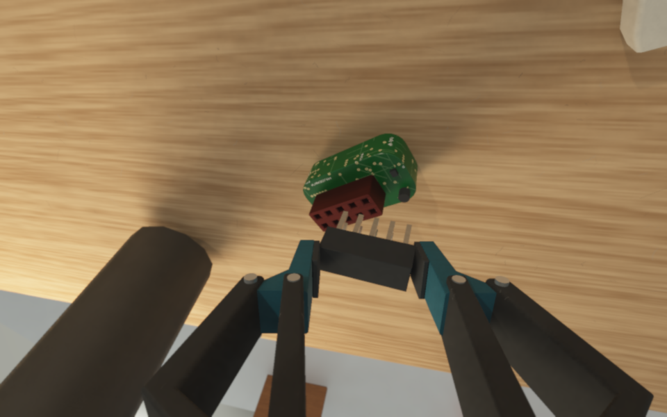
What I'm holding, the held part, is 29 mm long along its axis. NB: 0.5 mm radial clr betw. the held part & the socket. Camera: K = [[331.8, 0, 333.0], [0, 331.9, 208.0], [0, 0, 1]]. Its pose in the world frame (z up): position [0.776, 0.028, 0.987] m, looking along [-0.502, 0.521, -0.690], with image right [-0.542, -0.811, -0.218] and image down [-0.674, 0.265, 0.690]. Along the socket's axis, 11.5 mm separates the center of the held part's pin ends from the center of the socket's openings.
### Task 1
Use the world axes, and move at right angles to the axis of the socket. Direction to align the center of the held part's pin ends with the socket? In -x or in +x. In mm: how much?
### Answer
3.6 mm +x
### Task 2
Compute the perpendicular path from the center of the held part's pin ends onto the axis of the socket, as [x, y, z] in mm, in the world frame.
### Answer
[3.6, 19.9, 0.0]
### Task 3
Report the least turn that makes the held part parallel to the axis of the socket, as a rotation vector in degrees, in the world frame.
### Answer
[3, -5, 0]
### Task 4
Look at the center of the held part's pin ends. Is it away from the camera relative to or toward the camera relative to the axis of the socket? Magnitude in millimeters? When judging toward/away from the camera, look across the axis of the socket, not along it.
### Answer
9.9 mm toward
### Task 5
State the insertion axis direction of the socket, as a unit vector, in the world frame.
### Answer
[0.00, 0.00, -1.00]
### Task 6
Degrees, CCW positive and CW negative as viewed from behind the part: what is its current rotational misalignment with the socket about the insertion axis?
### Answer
-33°
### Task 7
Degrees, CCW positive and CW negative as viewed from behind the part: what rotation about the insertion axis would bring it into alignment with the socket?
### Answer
33°
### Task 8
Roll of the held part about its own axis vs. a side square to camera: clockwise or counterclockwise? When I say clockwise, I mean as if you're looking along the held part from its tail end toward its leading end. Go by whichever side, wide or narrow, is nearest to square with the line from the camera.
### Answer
Counterclockwise
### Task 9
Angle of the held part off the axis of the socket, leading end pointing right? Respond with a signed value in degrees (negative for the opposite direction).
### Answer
5
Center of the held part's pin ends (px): (376, 225)
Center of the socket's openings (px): (344, 214)
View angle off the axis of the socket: 47°
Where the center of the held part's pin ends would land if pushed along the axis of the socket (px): (379, 209)
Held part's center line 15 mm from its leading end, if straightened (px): (372, 248)
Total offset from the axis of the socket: 20.3 mm
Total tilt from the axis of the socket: 5°
